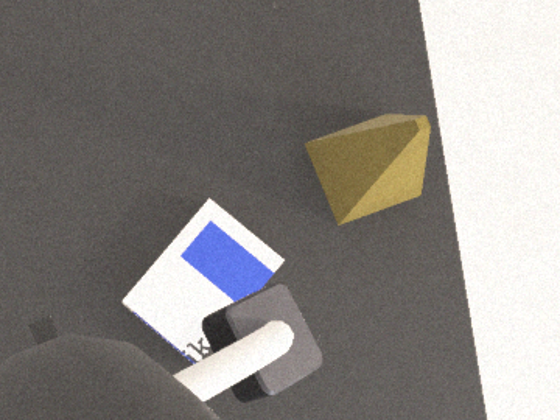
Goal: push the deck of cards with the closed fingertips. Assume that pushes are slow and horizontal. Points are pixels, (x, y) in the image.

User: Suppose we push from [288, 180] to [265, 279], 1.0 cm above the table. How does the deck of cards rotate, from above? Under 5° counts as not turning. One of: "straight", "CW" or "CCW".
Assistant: CW
